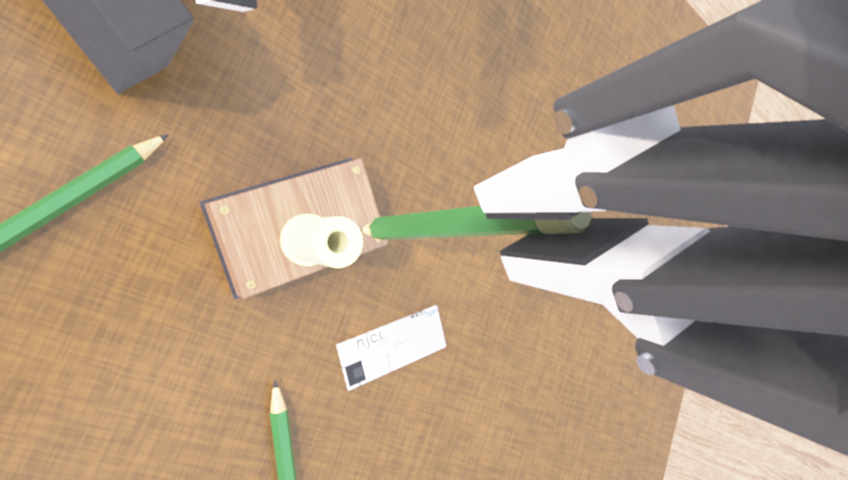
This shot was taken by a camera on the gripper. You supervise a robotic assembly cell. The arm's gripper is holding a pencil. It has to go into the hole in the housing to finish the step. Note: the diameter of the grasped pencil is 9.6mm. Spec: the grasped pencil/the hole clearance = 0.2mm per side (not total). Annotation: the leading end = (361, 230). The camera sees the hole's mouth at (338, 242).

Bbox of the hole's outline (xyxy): [327, 230, 349, 253]
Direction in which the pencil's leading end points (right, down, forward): [-0.53, 0.02, 0.85]
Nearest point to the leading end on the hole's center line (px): (342, 242)
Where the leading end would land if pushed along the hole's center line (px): (357, 230)

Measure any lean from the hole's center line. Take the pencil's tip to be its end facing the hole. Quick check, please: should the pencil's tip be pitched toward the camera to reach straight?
No

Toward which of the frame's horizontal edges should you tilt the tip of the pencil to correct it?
Toward the top edge

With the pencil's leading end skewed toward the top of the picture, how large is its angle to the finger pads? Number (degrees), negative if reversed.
-1

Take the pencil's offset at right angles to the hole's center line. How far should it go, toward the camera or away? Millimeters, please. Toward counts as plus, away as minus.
+8 mm

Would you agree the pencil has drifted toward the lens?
No
